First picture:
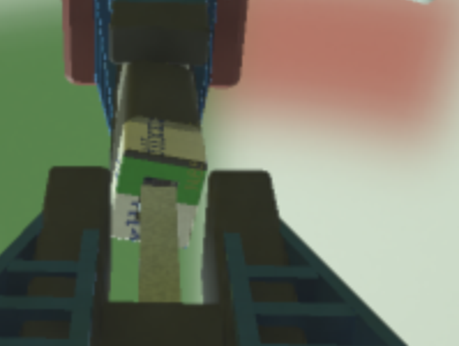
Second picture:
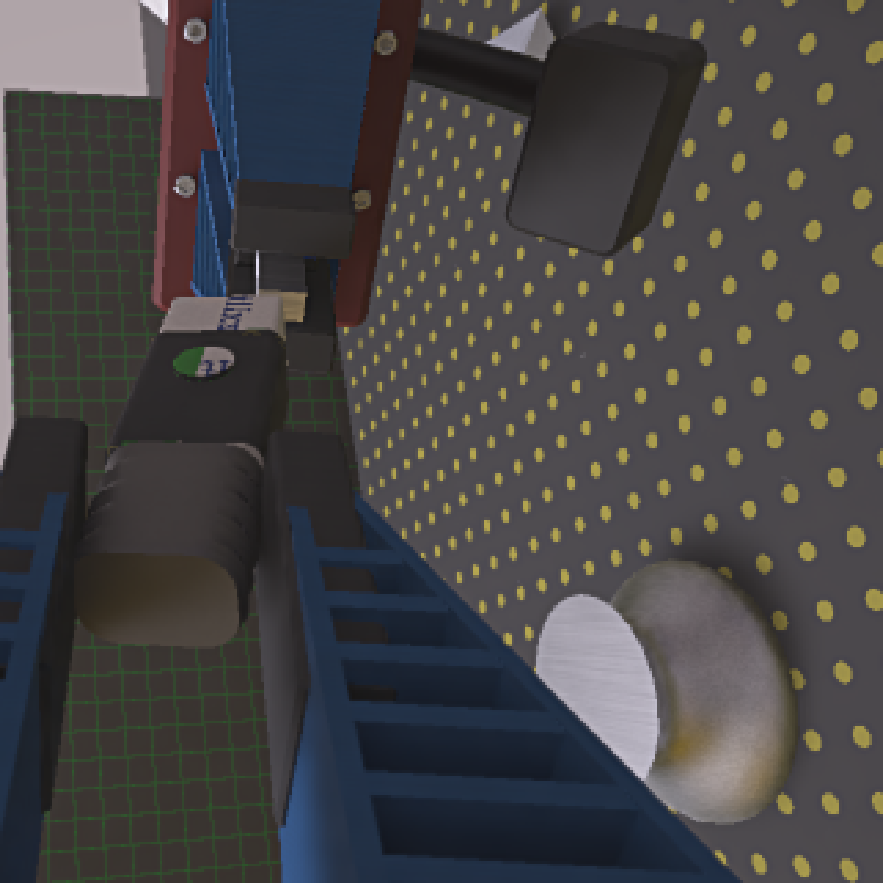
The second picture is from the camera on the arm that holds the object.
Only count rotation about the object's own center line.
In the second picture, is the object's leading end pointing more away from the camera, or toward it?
Away

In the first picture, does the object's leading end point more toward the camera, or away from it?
Toward

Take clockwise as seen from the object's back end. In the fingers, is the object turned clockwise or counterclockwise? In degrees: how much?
10 degrees counterclockwise

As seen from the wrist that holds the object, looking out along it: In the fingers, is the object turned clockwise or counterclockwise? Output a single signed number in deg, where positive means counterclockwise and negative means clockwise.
10
